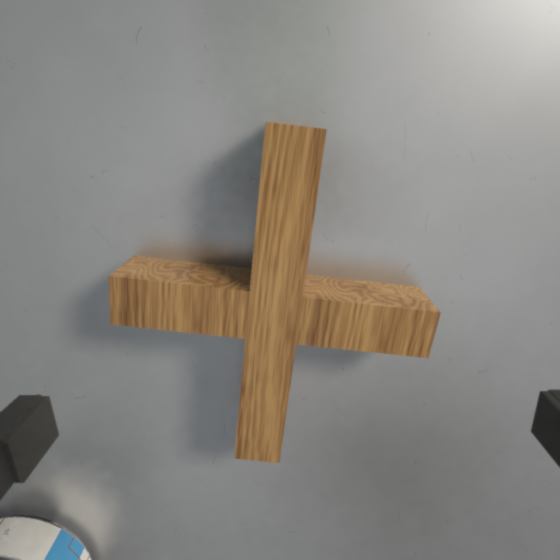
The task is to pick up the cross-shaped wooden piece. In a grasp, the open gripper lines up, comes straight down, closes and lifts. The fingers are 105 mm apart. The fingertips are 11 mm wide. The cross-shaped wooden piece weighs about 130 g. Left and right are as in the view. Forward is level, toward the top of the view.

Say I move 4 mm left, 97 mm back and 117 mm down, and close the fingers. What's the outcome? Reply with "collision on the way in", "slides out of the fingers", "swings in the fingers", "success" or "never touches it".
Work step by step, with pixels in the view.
Open fingertips: [188, 422] and [374, 420]
Their height above the table: 9 mm
Way in: clear.
The fingers overlap it by 22 mm from their tips.
Width at the pads: 23 mm
Once gripped, the pads press on it head-on.
Weight: about 130 g
Center of mass: [274, 304], 76 mm horizontally from the middle of where it's gripped
The pads can hold that.
Answer: success

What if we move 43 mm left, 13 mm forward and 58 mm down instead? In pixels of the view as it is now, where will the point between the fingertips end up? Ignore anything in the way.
[163, 268]

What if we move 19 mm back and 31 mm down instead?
[289, 397]
